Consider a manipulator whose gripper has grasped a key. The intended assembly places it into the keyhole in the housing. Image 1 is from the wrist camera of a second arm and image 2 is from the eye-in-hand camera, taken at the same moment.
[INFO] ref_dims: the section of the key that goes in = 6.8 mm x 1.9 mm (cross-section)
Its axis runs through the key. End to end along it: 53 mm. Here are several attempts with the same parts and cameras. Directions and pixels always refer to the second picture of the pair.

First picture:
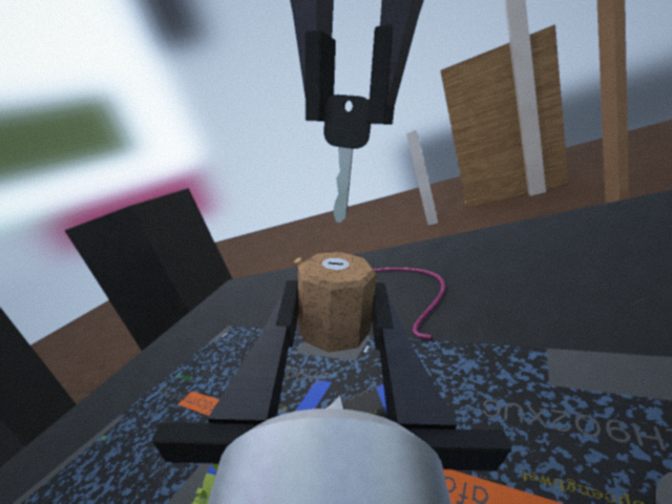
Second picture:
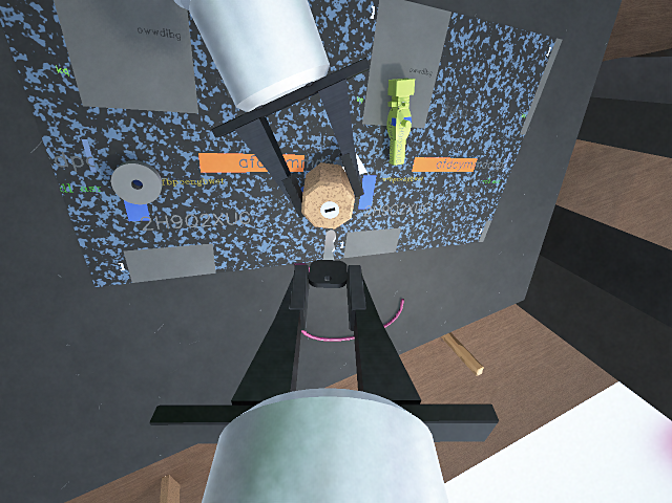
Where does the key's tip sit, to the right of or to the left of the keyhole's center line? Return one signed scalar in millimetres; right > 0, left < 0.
1.2
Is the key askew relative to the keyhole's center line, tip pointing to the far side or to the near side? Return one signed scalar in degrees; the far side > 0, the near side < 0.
1.7
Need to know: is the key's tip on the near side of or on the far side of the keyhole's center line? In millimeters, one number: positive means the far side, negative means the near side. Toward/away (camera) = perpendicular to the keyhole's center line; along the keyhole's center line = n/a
4.5
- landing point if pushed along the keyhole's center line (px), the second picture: (331, 215)

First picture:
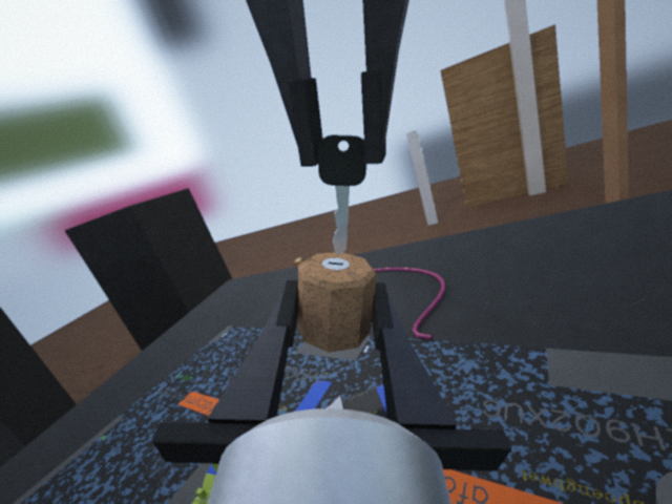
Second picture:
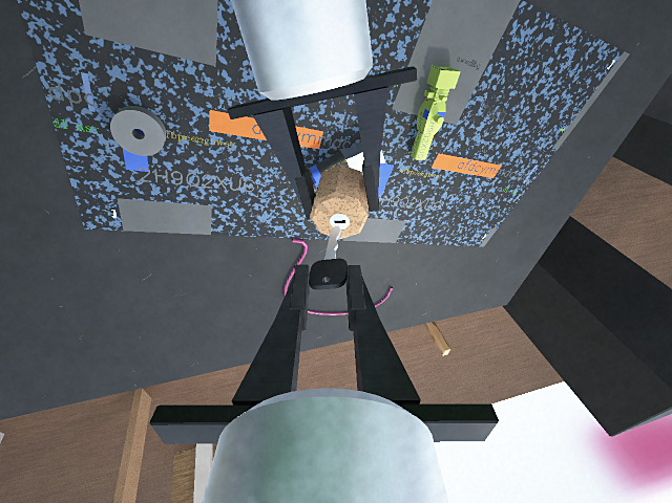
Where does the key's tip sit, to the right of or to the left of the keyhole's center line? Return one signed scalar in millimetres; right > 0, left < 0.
-1.2
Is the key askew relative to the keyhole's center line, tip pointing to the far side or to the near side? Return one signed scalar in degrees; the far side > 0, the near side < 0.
5.0
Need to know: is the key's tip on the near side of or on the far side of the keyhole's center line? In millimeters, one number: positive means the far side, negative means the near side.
0.2
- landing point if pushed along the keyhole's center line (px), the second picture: (337, 221)
